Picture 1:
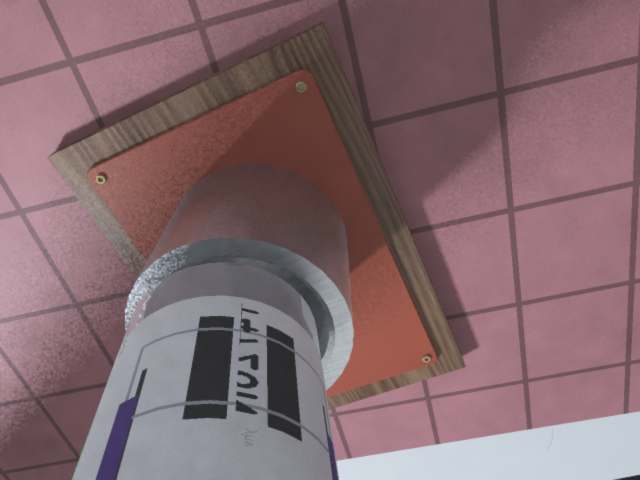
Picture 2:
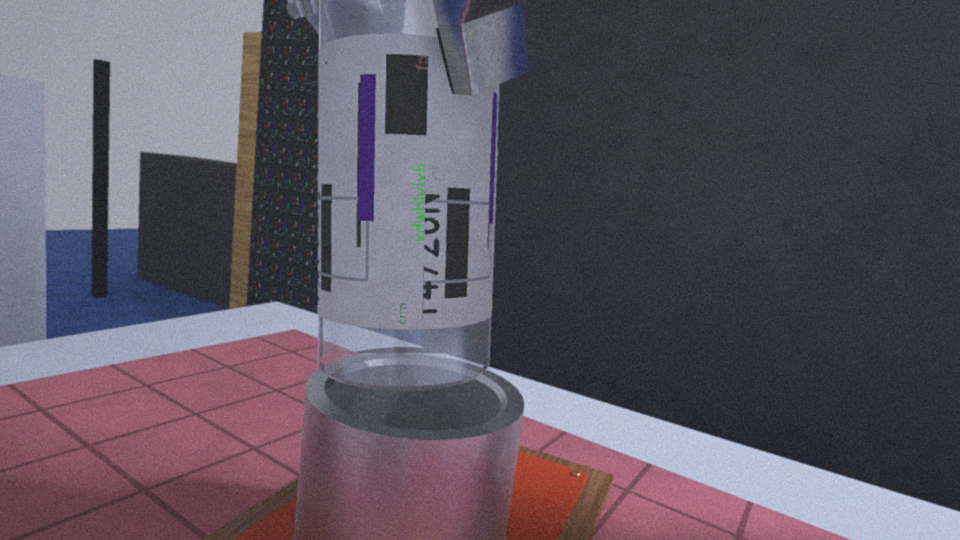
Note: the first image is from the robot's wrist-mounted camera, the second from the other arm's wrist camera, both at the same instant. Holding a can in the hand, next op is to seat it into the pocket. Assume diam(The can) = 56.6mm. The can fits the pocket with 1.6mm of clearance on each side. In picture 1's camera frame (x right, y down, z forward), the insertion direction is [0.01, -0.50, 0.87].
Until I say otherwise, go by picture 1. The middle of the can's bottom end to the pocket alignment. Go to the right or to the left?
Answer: right
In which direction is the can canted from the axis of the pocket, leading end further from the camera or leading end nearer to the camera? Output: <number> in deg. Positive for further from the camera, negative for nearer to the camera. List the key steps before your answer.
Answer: Leading end at (225,338)
30 mm back along its center line: (218,411)
If it were straight, that would be at (206,414)
The difference has a component of 4.1 px nearer to the camera
At about 2.7 px/mm, that's 4.1 / 2.7 = 1.5 mm
Its back end leans asin(1.5 / 30) = 3° that way, so its leading end points further from the camera
Answer: 3
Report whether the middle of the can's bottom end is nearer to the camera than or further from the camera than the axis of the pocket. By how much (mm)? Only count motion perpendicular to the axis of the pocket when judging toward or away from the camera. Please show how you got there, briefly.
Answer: Picture 1: leading end at (225,338), pocket at (239,336)
Picture 2: leading end at (405,365), pocket at (417,388)
Let g be the gap along the axis, d the offset away from picture 1's camera, and s the offset to the right in picture 1
s ≈ -4.4 mm
In picture 1 it looks 1.3 mm out along the axis: 0.65 g + 0.76 d + 0.01 s = 1.3
In picture 2 it looks 7.1 mm out along the axis: 0.93 g + 0.15 d + 0.34 s = 7.1
Solving: g = 10.4 mm, d = -7.1 mm
Answer: 7.1 mm nearer
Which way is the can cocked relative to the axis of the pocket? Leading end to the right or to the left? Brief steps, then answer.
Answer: Leading end at (225,338)
30 mm back along its center line: (218,411)
If it were straight, that would be at (206,414)
The difference has a component of 11.2 px to the right
At about 3.9 px/mm, that's 11.2 / 3.9 = 2.9 mm
Its back end leans asin(2.9 / 30) = 6° that way, so its leading end points to the left
Answer: left
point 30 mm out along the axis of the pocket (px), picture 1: (225,405)
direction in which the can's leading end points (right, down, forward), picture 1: [-0.10, -0.47, 0.87]
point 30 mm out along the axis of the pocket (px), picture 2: (426,306)
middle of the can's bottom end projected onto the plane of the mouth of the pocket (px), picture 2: (402,395)
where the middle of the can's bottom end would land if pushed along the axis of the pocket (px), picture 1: (230,317)
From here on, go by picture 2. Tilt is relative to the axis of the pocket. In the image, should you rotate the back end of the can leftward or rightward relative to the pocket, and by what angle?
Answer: Rightward, 5°
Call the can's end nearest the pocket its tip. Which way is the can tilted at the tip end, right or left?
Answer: Right
